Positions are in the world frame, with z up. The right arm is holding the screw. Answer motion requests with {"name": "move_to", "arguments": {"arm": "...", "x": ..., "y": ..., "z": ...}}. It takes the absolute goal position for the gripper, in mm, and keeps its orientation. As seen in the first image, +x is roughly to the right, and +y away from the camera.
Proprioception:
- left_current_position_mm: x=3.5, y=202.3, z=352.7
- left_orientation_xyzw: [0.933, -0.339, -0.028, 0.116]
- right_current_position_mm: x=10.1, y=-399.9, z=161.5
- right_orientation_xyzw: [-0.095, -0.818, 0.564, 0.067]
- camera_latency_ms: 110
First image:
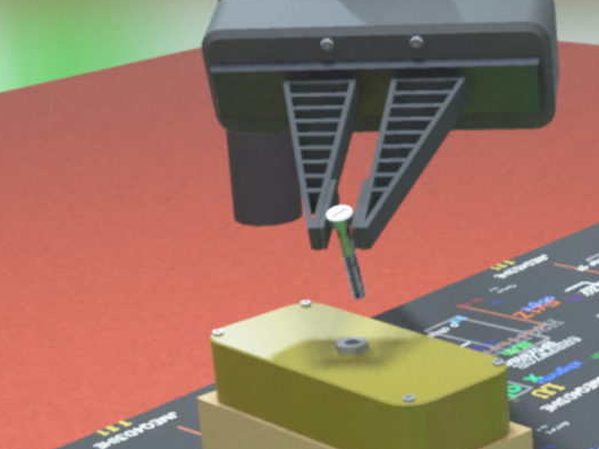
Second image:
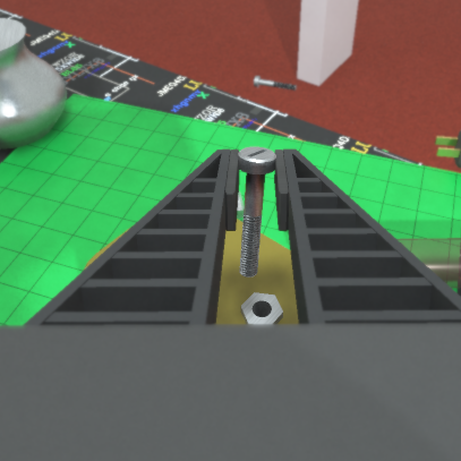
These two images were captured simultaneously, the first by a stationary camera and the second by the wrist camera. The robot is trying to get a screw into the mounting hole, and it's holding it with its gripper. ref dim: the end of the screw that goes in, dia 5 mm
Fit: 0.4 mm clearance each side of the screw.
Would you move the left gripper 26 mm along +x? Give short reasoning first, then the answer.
Now at x=3.5, y=202.3, z=352.7
Move by x=26.0, y=0.0, z=0.0
x: 3.5 + 26.0 = 29.5
y: 202.3 + 0.0 = 202.3
z: 352.7 + 0.0 = 352.7
So: {"name": "move_to", "arguments": {"arm": "left", "x": 29.5, "y": 202.3, "z": 352.7}}
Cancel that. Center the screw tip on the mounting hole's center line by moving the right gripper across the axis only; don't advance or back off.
{"name": "move_to", "arguments": {"arm": "right", "x": 6.4, "y": -399.1, "z": 161.5}}
